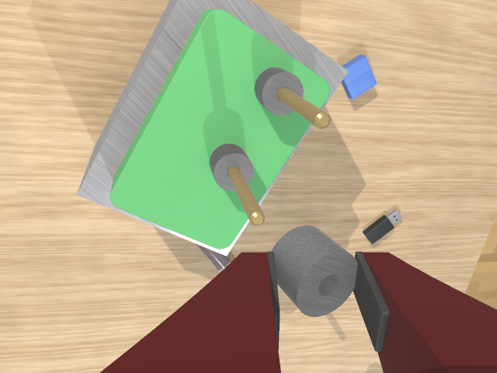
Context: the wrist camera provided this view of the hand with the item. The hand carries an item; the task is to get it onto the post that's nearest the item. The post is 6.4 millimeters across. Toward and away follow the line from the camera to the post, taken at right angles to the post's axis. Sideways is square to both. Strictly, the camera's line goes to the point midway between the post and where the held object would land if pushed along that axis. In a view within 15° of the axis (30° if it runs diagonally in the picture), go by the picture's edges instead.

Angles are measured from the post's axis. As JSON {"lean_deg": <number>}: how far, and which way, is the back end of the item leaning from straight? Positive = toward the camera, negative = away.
{"lean_deg": -6}
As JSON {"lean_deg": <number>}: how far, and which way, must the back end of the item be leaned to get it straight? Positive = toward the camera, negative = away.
{"lean_deg": 6}
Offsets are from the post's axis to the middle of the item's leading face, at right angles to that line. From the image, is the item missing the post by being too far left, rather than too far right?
No
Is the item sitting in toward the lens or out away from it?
in
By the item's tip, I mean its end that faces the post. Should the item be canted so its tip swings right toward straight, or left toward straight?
Right
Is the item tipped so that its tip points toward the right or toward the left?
Its tip points toward the left.
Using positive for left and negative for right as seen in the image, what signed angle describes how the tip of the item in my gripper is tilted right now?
12°
